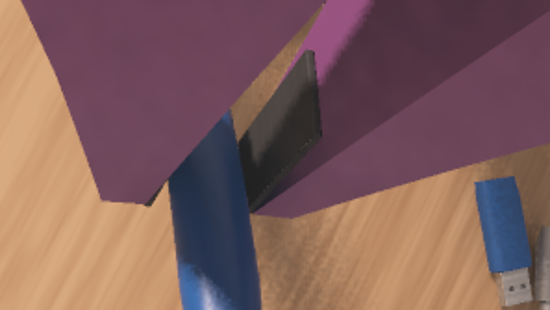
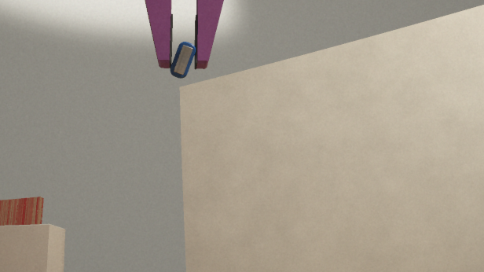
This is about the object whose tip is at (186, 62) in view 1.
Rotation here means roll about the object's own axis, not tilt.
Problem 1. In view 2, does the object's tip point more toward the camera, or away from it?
toward

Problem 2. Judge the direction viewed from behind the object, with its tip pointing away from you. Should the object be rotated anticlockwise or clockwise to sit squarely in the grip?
clockwise

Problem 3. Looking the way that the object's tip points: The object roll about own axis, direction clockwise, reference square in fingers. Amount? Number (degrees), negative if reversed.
-19

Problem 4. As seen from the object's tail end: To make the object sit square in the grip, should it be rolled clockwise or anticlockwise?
clockwise
